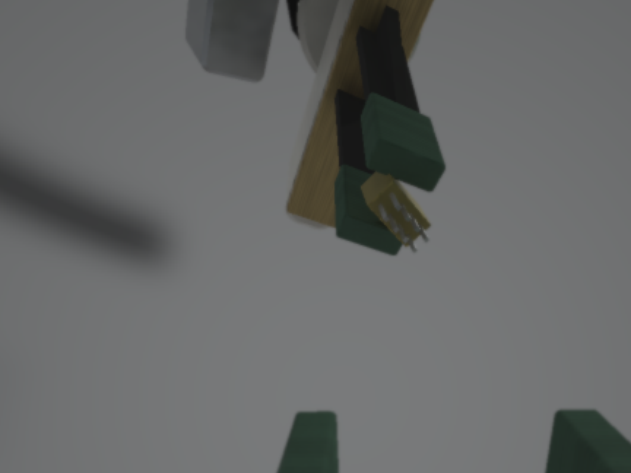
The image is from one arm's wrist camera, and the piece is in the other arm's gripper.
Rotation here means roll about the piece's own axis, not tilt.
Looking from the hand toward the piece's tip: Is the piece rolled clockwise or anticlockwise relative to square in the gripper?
Anticlockwise
